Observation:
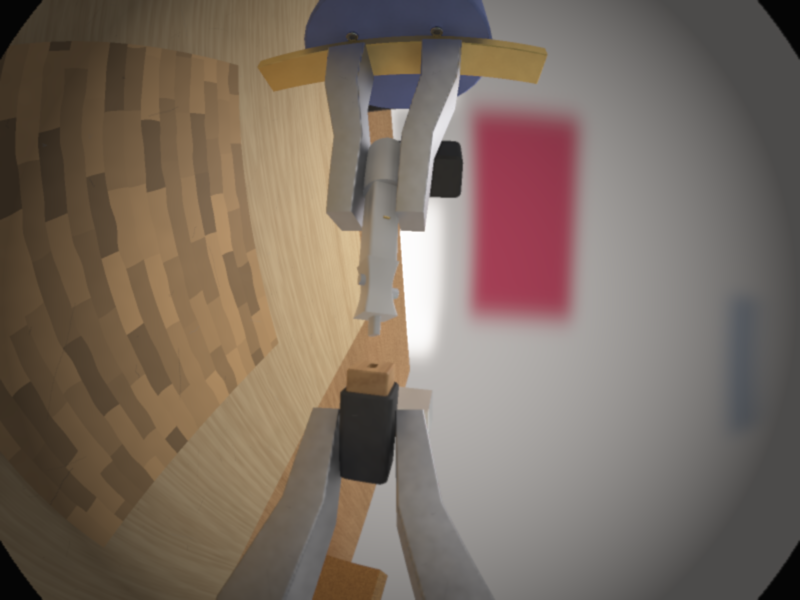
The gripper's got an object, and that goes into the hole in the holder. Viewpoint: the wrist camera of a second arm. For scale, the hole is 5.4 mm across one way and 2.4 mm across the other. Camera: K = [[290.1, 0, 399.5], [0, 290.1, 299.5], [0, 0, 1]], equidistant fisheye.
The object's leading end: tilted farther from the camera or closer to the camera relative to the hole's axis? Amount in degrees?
closer, 14°
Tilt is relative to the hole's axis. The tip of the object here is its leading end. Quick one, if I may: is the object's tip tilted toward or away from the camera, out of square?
Toward
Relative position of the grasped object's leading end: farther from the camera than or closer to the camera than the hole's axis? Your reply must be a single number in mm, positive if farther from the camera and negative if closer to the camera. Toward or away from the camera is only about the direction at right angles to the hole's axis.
-1.4
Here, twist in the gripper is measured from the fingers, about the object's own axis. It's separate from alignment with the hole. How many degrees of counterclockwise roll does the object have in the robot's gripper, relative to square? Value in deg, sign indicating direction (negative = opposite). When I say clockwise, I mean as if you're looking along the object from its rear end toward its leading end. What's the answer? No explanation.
30
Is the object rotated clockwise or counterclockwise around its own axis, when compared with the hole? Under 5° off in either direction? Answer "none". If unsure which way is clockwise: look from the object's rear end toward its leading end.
counterclockwise
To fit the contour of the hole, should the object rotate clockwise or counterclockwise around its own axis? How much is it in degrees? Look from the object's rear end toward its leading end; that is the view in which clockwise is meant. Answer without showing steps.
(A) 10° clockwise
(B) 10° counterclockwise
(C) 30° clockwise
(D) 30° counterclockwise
C
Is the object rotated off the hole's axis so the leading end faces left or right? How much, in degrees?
right, 1°
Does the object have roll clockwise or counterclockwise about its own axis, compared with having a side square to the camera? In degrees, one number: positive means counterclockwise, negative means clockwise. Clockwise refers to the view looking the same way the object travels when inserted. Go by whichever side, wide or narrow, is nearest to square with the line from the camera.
19
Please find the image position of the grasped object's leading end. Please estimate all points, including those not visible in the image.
(373, 335)
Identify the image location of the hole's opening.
(372, 365)
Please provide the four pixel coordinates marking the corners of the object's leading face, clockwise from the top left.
(366, 336), (373, 333), (380, 334), (374, 336)
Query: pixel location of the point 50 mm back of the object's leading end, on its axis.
(383, 176)
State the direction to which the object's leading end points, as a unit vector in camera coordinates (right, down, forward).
[-0.03, 0.96, -0.26]
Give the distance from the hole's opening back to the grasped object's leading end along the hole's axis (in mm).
8.2 mm
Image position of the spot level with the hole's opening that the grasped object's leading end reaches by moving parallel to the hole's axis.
(371, 366)
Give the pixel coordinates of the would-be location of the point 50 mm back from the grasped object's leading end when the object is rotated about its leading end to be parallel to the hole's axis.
(388, 153)
